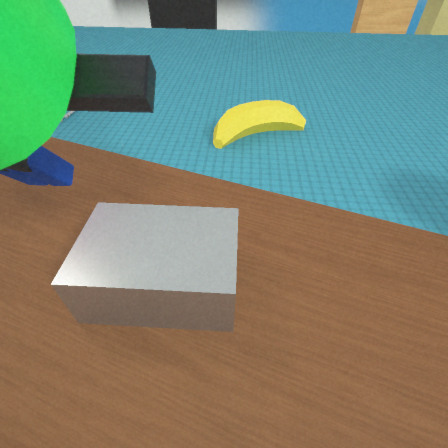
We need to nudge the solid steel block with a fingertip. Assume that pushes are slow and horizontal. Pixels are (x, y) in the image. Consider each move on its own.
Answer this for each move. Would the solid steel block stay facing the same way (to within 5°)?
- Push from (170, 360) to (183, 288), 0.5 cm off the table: No
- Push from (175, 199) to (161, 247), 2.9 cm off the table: Yes
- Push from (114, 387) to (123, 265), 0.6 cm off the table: No
